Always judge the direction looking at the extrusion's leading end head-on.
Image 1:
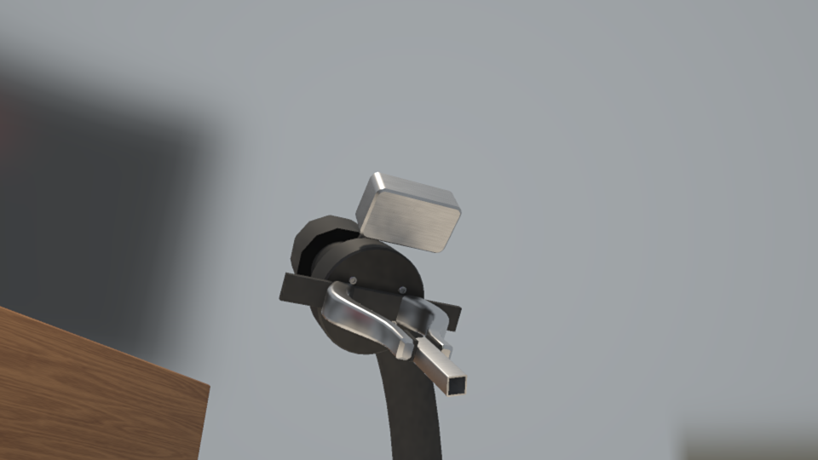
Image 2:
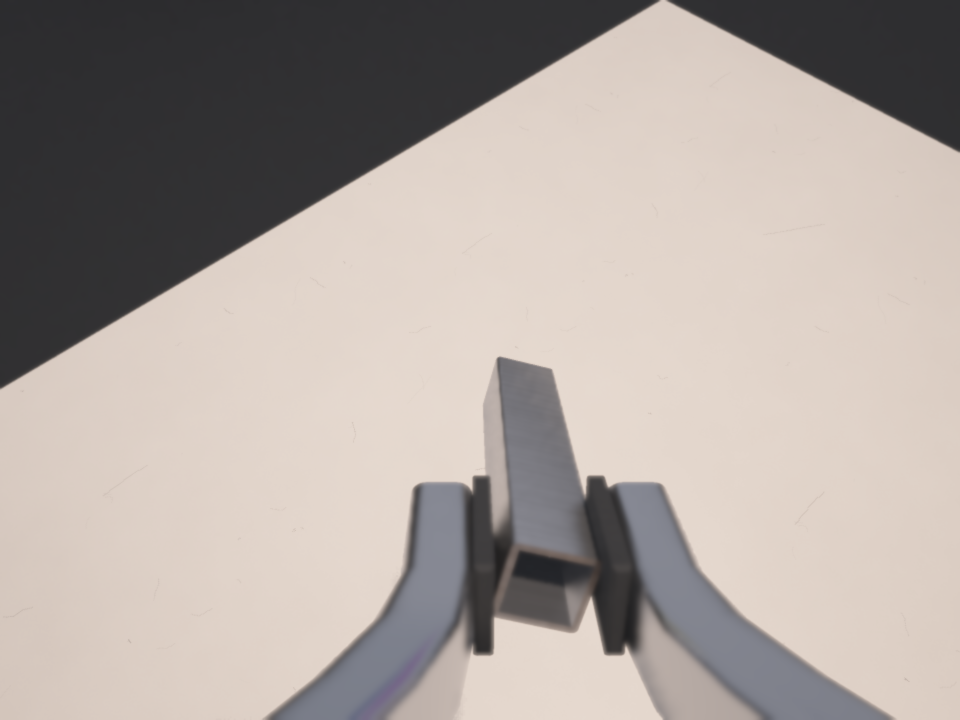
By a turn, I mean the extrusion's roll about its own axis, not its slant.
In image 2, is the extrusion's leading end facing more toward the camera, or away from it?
away
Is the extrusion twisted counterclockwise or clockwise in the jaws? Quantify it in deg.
counterclockwise, 14°
